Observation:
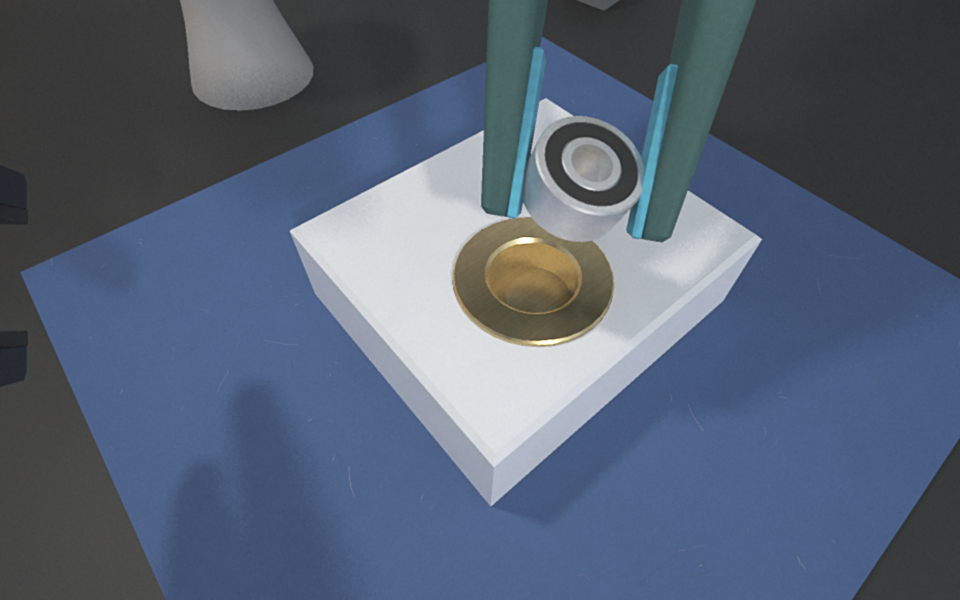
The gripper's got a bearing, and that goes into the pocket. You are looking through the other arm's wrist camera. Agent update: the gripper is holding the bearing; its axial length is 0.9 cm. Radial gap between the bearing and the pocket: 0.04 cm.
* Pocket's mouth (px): x=533, y=273
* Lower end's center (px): x=571, y=193
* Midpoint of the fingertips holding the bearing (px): x=572, y=225
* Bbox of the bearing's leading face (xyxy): [520, 149, 620, 241]
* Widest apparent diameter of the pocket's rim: 91 px
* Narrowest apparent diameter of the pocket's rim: 70 px
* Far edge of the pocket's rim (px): x=539, y=240
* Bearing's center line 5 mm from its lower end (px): x=582, y=177
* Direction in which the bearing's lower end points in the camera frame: [-0.21, 0.36, 0.91]
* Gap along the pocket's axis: 24.9 mm
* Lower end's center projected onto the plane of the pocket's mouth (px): x=554, y=283
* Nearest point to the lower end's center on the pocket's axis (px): x=545, y=183
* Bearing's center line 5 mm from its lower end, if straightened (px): x=576, y=170
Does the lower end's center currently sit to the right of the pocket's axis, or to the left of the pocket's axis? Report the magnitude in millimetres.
4.6 mm right
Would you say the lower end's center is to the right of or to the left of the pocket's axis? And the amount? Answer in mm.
4.6 mm right
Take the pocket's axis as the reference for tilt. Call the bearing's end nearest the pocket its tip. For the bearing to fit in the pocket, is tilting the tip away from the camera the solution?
No
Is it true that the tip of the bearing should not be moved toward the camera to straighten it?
No
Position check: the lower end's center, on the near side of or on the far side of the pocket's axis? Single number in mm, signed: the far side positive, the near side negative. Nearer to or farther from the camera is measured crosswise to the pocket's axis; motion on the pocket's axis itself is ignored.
-1.6
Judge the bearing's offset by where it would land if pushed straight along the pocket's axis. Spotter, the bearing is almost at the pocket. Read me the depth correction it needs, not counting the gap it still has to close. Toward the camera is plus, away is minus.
-1.6 mm
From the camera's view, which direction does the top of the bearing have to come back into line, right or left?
Left
